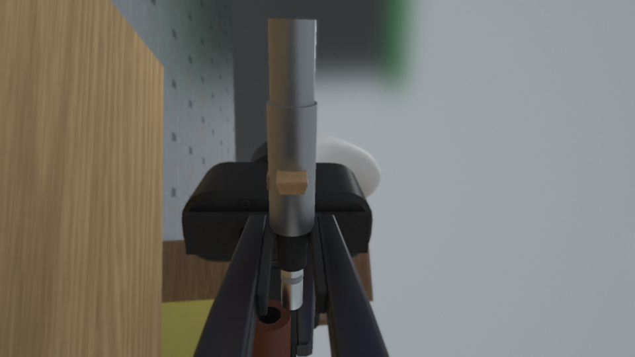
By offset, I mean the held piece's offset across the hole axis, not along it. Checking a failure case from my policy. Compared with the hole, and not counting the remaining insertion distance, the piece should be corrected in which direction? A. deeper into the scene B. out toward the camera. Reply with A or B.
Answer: B
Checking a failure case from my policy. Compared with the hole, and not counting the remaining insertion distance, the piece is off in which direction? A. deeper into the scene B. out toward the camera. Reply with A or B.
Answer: A
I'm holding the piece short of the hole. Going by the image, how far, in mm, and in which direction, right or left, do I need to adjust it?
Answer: 7 mm, left
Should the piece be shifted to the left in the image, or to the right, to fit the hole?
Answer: It should be shifted to the left.
